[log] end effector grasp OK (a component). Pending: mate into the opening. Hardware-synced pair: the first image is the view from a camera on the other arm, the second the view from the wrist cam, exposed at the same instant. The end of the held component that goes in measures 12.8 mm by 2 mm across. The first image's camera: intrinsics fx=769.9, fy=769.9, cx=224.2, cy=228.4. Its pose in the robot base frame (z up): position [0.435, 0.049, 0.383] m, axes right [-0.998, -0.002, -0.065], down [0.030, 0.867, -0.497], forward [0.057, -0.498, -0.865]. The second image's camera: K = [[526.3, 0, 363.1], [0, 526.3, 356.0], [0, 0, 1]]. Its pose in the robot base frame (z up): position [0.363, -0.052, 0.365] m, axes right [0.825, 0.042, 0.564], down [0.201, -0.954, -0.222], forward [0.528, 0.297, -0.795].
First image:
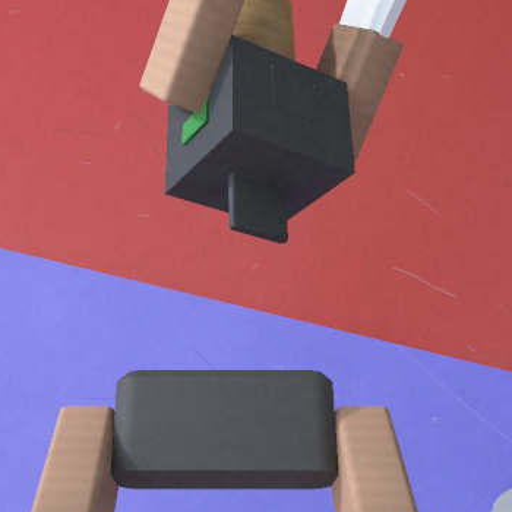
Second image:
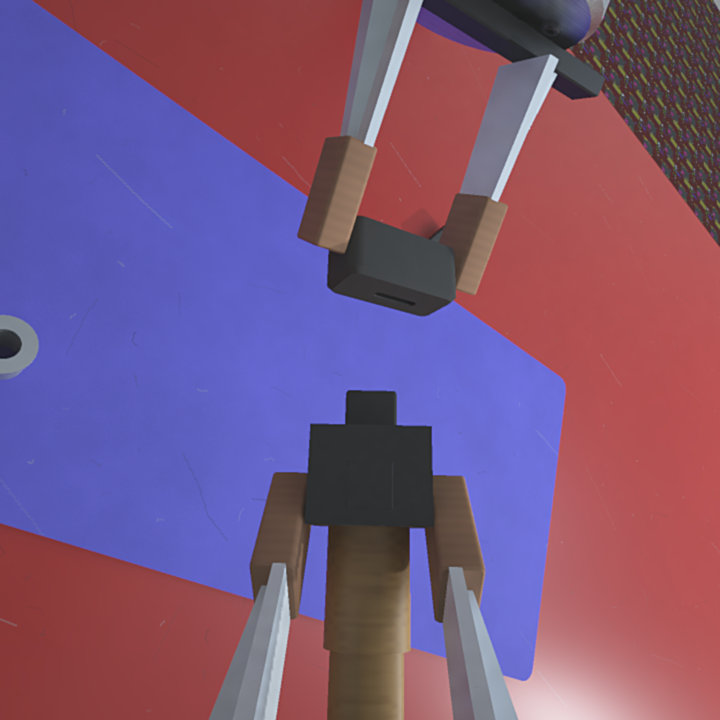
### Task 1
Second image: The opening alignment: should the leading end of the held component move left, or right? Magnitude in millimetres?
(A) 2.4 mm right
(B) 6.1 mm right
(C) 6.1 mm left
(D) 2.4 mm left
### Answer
B
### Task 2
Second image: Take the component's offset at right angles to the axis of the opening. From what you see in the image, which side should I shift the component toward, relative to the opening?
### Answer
The right
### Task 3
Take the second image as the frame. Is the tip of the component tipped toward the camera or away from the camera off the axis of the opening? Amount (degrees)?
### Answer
0°
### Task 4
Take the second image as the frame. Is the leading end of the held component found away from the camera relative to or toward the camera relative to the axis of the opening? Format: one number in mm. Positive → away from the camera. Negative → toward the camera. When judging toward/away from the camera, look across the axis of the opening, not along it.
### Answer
-5.3
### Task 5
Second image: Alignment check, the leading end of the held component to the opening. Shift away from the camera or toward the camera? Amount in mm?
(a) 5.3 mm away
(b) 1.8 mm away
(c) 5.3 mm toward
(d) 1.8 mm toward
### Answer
a
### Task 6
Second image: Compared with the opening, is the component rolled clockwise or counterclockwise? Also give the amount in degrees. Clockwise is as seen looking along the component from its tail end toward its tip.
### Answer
Counterclockwise, 31°
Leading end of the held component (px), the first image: [258, 234]
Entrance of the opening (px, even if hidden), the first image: [215, 384]
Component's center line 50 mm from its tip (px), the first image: [254, 29]
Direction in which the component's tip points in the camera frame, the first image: [0.00, 0.88, -0.47]
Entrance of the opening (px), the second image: [395, 299]
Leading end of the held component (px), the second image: [371, 391]
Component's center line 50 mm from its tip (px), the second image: [367, 609]
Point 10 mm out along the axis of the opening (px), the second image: [395, 332]
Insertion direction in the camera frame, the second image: [0.02, -0.95, 0.32]
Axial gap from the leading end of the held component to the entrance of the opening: 28.1 mm
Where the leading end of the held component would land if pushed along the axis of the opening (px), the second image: [373, 290]
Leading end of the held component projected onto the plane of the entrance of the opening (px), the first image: [262, 382]
